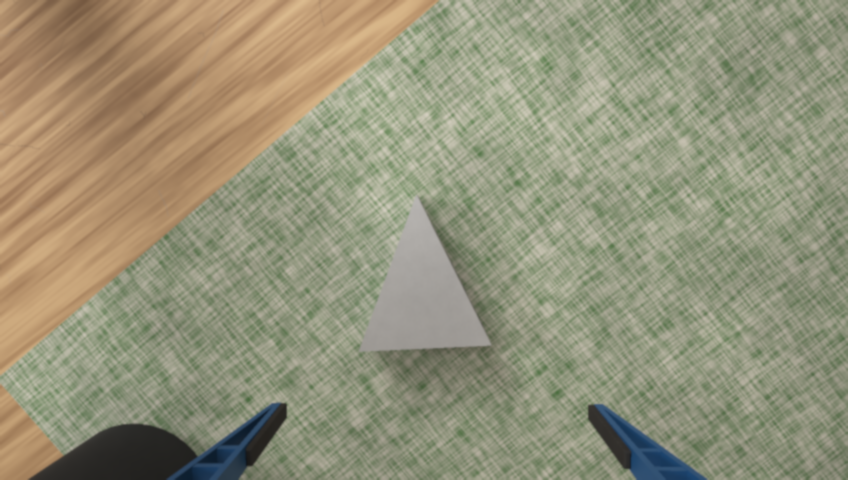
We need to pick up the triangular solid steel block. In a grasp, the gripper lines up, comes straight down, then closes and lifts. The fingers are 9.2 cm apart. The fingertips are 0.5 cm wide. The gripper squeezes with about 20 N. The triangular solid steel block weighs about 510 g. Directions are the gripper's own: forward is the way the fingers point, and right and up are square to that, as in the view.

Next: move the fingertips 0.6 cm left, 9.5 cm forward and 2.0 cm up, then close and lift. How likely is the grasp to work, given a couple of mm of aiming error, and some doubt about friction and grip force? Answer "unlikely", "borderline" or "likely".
likely
